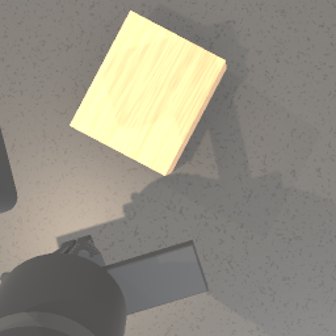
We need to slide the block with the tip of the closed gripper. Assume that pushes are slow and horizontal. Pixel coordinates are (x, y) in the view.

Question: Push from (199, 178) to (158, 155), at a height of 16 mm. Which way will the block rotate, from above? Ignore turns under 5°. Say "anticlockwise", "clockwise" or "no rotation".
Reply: clockwise
